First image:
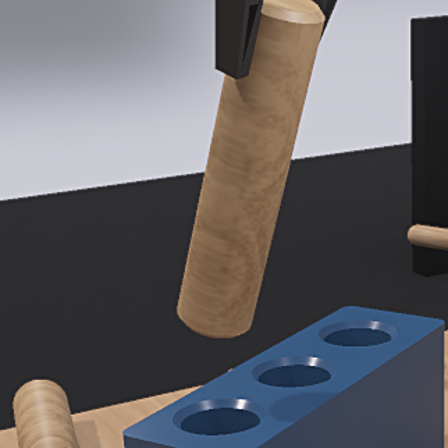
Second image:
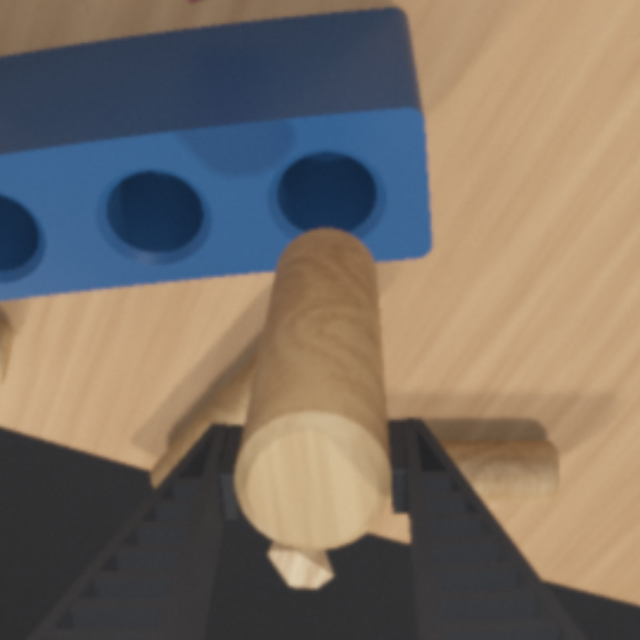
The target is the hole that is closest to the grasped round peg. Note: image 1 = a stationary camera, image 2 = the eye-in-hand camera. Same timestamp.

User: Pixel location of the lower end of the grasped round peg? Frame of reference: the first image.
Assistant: (213, 322)
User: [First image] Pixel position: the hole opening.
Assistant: (219, 416)
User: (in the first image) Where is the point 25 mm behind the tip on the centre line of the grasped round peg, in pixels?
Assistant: (231, 238)
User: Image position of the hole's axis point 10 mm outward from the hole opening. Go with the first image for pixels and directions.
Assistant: (217, 382)
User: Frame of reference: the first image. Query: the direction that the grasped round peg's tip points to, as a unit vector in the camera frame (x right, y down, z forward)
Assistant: [-0.25, 0.81, 0.53]
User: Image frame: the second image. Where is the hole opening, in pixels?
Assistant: (326, 199)
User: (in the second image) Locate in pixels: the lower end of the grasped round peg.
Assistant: (326, 274)
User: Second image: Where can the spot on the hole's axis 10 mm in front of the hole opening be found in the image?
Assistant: (327, 225)
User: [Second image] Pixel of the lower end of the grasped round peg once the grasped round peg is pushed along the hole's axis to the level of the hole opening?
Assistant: (326, 200)
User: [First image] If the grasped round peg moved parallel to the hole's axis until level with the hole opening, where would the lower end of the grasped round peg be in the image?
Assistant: (220, 415)
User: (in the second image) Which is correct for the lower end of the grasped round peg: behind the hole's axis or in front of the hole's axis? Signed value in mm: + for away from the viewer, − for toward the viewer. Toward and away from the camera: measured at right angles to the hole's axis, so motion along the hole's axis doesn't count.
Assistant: 0.1
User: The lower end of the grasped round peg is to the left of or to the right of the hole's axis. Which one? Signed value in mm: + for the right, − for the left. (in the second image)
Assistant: -0.2
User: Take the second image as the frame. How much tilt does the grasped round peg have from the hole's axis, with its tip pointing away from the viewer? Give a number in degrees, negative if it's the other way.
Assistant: 19
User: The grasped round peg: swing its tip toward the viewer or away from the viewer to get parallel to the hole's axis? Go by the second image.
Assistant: Toward
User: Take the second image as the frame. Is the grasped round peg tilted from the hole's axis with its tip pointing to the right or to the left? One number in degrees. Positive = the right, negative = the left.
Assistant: 1
